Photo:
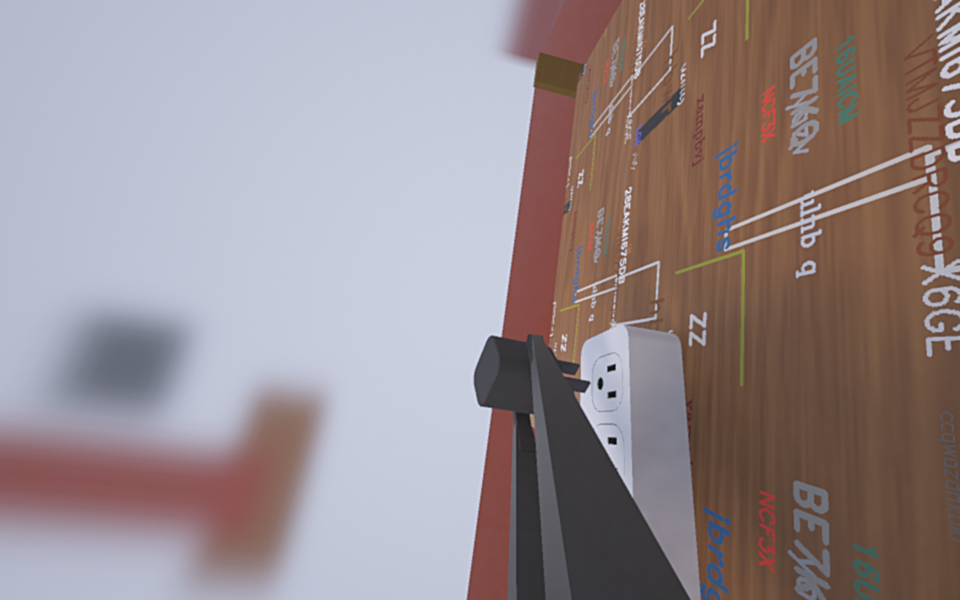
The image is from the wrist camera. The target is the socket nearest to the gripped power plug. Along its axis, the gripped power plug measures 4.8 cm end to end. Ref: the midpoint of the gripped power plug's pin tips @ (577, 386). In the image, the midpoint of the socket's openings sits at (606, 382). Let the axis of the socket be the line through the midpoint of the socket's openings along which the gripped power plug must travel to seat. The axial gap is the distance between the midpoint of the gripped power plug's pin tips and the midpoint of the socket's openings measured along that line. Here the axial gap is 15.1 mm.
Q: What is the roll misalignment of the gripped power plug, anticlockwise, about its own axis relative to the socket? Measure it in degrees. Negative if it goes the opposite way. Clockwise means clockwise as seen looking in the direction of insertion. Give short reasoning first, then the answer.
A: Across its tip, its midline runs from (570, 399) to (585, 373)
Matched to the socket, that would run from (568, 387) to (588, 385)
So it's rolled about 44° anticlockwise
So: 44
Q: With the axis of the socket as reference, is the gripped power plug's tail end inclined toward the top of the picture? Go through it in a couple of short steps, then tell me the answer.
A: Tip at (577, 386)
30 mm back along its center line: (522, 376)
If it were straight, that would be at (518, 377)
The difference has a component of 2.0 px toward the top of the picture
At about 2.18 px/mm, that's 2.0 / 2.18 = 0.9 mm
Its tail end leans asin(0.9 / 30) = 2° that way, so its tip points toward the bottom of the picture
So: Yes
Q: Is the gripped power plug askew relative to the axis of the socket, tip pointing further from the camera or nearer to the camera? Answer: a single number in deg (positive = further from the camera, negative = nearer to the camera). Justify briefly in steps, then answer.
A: If it were straight, the gripped power plug would be seen about 65° from end-on
It's seen about 57° from end-on
Its tail end leans 65 - 57 = 8° nearer to the camera, so its tip points further from the camera
So: 8
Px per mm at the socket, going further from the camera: 1.0
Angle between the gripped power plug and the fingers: 81°
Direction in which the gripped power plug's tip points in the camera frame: [0.93, 0.22, 0.28]
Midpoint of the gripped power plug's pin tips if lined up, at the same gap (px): (577, 378)
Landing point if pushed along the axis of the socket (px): (606, 390)
